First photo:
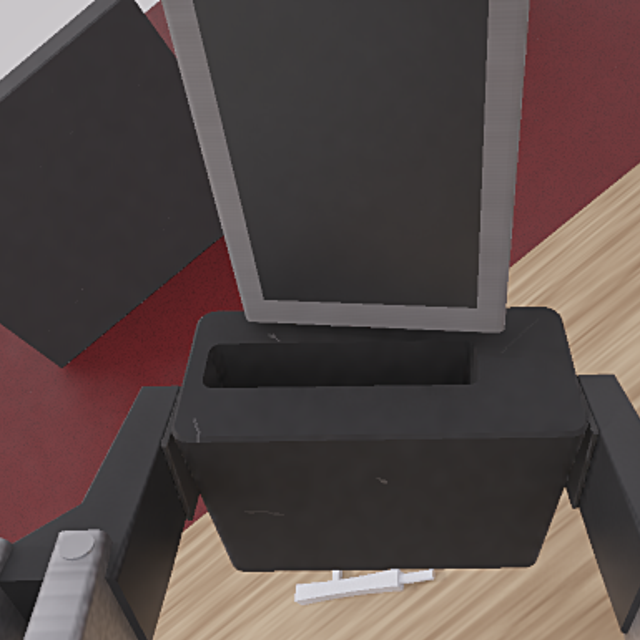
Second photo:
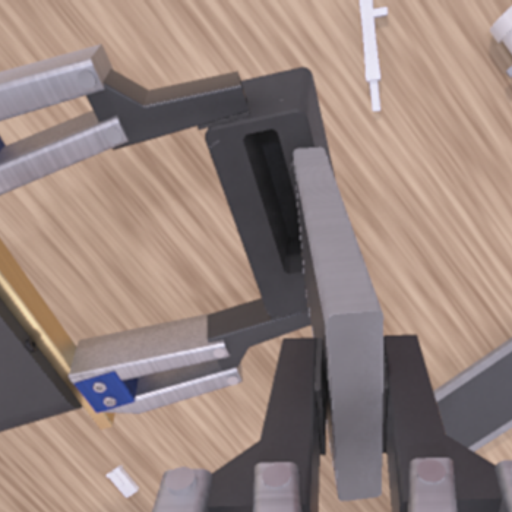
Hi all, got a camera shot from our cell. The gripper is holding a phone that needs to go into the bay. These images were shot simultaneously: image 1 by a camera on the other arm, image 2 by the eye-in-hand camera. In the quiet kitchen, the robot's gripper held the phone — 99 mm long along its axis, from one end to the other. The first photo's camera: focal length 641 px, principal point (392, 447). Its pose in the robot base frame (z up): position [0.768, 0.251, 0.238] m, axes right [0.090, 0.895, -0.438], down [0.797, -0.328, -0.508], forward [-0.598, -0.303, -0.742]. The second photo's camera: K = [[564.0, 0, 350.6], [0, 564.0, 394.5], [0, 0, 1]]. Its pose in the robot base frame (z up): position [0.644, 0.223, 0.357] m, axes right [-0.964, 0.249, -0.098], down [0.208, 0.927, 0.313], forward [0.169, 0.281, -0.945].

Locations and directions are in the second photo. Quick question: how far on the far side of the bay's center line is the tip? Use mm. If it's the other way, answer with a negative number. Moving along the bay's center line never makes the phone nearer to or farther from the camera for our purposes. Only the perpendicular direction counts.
2.2
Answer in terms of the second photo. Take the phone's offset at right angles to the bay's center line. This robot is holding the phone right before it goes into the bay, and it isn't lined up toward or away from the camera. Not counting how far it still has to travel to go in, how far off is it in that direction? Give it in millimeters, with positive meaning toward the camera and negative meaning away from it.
-2.2 mm
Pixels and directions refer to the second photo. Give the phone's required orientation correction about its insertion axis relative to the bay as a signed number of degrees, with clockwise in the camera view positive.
-9.8°
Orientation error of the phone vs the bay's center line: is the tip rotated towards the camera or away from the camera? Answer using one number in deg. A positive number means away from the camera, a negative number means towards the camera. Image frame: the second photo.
5.5
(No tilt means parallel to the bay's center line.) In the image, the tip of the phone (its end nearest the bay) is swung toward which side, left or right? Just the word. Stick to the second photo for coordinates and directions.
left
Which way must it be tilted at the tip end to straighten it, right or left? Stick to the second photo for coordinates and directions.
right
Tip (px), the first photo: (374, 312)
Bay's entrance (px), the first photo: (341, 363)
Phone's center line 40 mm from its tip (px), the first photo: (352, 74)
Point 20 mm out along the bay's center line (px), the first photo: (332, 274)
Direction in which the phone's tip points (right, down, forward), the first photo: [0.06, 0.70, 0.71]
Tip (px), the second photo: (314, 224)
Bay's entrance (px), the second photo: (281, 208)
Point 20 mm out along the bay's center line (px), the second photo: (276, 236)
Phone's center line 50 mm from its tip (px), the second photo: (330, 296)
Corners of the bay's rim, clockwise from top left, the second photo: (241, 135), (276, 127), (315, 269), (285, 274)
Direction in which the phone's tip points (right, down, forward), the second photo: [-0.14, -0.62, 0.77]
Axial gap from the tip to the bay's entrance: 3.4 mm
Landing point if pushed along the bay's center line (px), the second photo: (314, 219)
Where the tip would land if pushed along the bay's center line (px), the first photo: (375, 325)
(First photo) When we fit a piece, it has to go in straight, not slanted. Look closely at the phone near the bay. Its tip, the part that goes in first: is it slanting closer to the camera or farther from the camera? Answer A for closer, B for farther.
A
